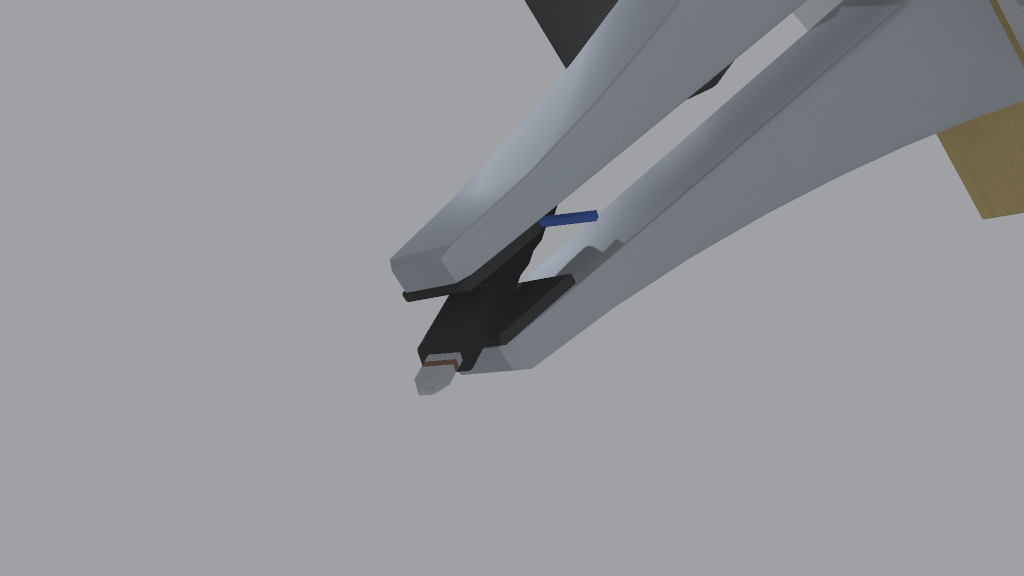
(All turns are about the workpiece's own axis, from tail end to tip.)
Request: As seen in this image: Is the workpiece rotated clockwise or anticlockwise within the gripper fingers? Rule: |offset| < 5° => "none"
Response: clockwise
